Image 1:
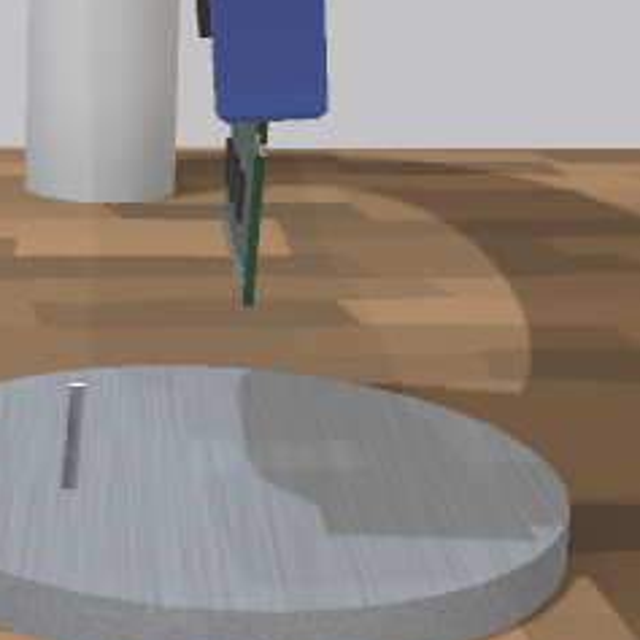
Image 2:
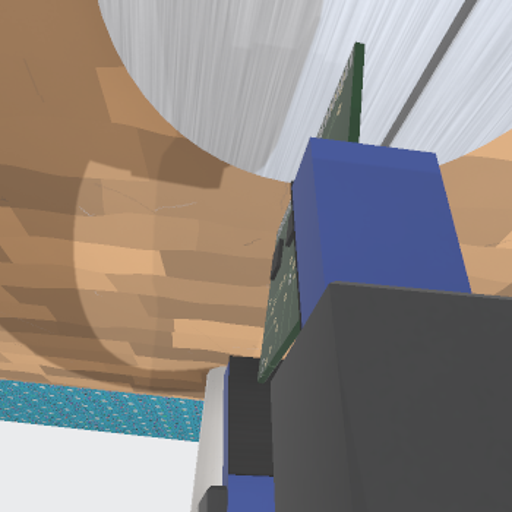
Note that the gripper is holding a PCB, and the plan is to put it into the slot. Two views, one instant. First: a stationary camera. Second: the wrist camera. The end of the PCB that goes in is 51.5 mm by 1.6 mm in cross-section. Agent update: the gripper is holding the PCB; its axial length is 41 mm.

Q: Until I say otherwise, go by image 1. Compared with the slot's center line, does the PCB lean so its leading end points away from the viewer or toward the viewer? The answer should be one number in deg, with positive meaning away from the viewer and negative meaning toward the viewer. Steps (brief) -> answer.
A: If it were straight, the PCB would be seen about 76° from end-on
It's seen about 77° from end-on
Its back end leans 77 - 76 = 1° away from the viewer, so its leading end points toward the viewer
Answer: -1
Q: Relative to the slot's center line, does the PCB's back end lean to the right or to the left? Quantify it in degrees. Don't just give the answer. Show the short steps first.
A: Leading end at (236, 265)
20 mm back along its center line: (246, 143)
If it were straight, that would be at (241, 143)
The difference has a component of 5.6 px to the right
At about 6.29 px/mm, that's 5.6 / 6.29 = 0.9 mm
Its back end leans asin(0.9 / 20) = 3° that way, so its leading end points to the left
Answer: Right, 3°
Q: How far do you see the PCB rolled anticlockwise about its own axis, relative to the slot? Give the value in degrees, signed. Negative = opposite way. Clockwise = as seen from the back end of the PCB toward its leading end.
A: 0
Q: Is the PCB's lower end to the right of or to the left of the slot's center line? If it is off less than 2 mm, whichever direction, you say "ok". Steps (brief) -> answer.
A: Leading end at (236, 265), slot at (74, 432)
Gap along the axis ≈ 29.2 mm
Pushed straight in, it lands at (230, 438)
Its miss has a component of 156.2 px to the right
Scale that way ≈ 6.09 px/mm
Offset = 156.2 / 6.09 = 25.6 mm
Answer: Right
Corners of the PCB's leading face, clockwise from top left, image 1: (222, 230), (232, 231), (252, 305), (241, 305)
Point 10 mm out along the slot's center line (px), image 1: (75, 373)
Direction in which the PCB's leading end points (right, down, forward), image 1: [-0.06, 0.98, 0.16]
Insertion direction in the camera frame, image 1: [-0.02, 0.99, 0.16]
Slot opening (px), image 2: (422, 83)
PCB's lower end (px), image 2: (310, 159)
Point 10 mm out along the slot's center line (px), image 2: (424, 115)
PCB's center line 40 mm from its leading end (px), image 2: (291, 334)
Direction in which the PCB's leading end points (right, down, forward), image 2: [0.15, -0.91, 0.38]
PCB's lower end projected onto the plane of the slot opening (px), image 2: (316, 60)
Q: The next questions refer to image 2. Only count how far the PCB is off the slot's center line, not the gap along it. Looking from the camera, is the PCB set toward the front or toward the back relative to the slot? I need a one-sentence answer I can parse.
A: It is set toward the front.
